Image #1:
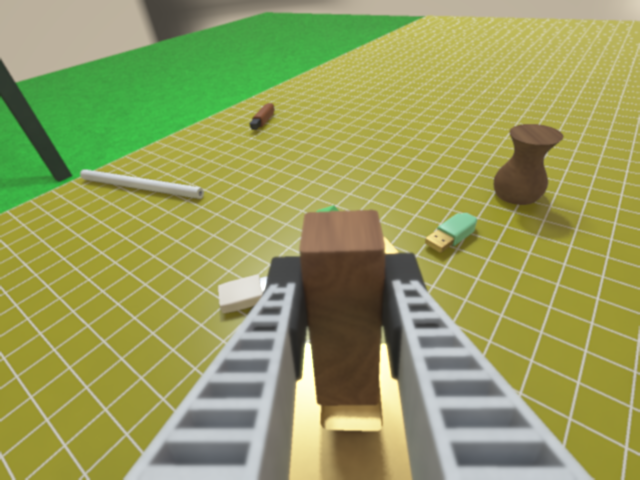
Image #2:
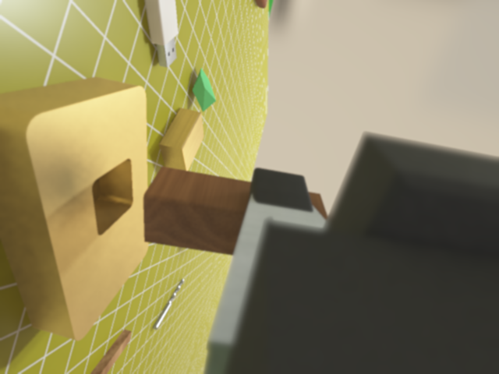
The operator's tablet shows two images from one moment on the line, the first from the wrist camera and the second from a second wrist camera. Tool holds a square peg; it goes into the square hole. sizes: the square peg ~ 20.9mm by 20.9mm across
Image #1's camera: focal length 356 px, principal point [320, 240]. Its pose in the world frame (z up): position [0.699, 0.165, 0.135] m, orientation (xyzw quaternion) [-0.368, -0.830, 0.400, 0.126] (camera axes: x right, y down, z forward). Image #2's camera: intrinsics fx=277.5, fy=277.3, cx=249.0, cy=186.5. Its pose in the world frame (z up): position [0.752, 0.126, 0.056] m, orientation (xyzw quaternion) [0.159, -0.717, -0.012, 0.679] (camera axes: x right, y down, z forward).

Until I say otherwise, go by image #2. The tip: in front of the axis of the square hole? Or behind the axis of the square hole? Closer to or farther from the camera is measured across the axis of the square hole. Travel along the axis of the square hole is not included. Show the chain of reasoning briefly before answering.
Image #2: tip at [153, 203], square hole at [115, 195]
Image #1: tip at [346, 378], square hole at [351, 398]
Let g be the gap along the axis, d the offset away from image #2's camera, and s the offset downward in image #2
s ≈ -0.8 mm
In image #2 it looks 12.8 mm out along the axis: 0.87 g + 0.49 d = 12.8
In image #1 it looks -1.1 mm across the axis (right is positive): 0.65 d + 0.76 s = -1.1
Solving: g = 15.1 mm, d = -0.8 mm
Answer: in front

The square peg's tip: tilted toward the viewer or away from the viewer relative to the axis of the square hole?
toward

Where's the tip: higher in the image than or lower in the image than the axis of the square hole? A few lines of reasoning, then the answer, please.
Tip at [153, 203], square hole at [115, 195]
Gap along the axis ≈ 15.1 mm
Pushed straight in, it lands at [115, 193]
Its miss has a component of 2.3 px toward the top of the picture
Scale that way ≈ 2.76 px/mm
Offset = 2.3 / 2.76 = 0.8 mm
Answer: higher

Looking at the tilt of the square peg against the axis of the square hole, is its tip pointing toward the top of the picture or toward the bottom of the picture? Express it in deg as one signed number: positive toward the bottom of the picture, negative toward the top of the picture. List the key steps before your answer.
Tip at [153, 203]
30 mm back along its center line: [235, 216]
If it were straight, that would be at [233, 223]
The difference has a component of 7.1 px toward the top of the picture
At about 2.79 px/mm, that's 7.1 / 2.79 = 2.5 mm
Its back end leans asin(2.5 / 30) = 5° that way, so its tip points toward the bottom of the picture
Answer: 5
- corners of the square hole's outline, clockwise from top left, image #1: [322, 369], [379, 370], [383, 430], [319, 429]
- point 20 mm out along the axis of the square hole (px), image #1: [349, 370]
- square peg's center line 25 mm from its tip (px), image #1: [344, 326]
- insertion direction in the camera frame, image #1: [0.09, 0.76, 0.65]
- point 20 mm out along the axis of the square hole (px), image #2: [166, 208]
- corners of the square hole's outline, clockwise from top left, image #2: [90, 182], [131, 156], [133, 205], [98, 238]
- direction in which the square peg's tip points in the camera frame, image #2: [-0.98, -0.17, -0.07]
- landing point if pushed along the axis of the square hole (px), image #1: [348, 398]

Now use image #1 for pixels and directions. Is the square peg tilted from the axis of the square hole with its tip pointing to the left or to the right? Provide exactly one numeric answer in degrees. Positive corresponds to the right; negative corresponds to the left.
-1

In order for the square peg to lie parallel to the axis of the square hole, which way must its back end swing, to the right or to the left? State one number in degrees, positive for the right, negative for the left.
-1
